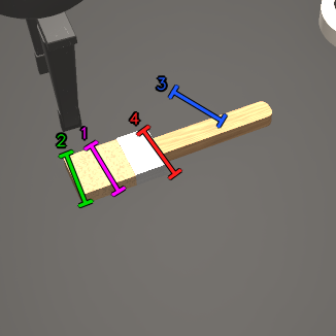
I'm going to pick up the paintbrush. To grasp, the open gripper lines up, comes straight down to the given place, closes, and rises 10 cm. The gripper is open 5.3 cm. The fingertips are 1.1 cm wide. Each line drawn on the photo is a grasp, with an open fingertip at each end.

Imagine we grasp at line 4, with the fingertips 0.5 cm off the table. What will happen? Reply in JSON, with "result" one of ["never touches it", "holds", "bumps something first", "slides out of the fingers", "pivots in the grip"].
{"result": "holds"}
